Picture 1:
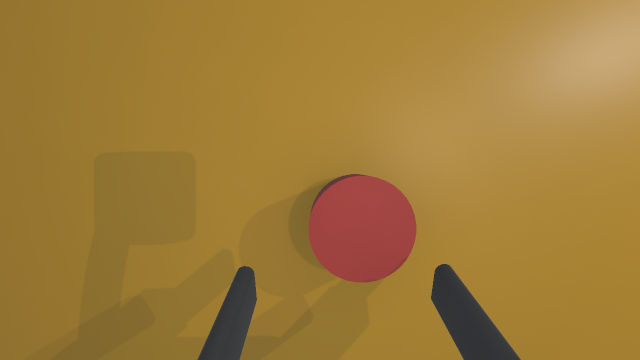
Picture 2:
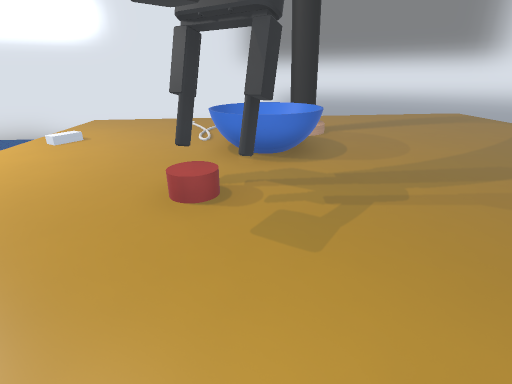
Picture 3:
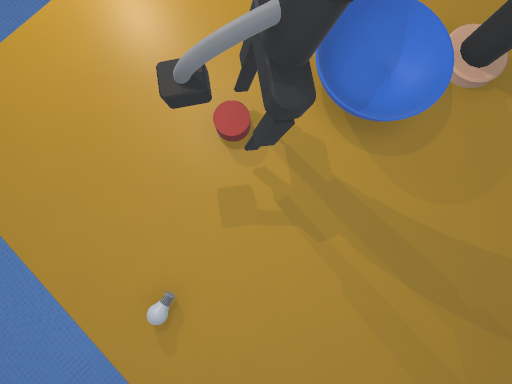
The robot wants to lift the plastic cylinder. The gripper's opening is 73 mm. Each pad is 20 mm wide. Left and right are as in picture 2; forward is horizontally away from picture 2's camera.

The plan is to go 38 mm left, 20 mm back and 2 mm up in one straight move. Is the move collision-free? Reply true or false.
true
